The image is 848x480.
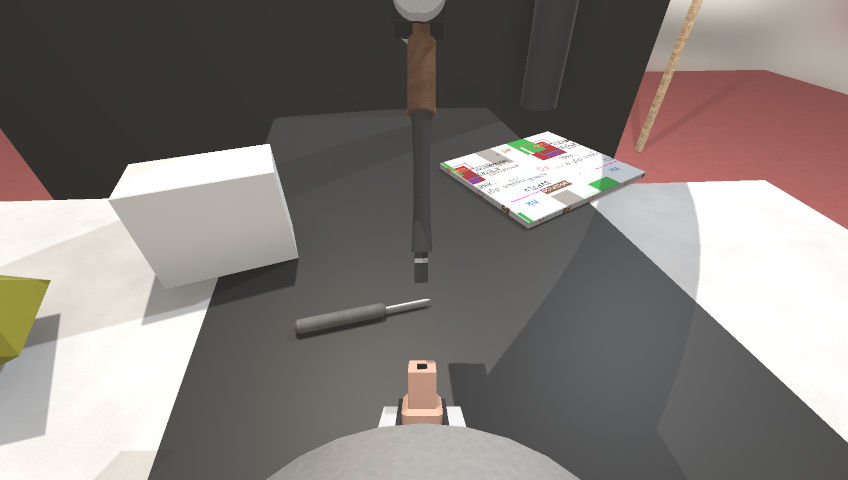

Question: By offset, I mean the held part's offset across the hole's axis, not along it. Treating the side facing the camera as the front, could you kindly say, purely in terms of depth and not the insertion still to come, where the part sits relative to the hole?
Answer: In front of it
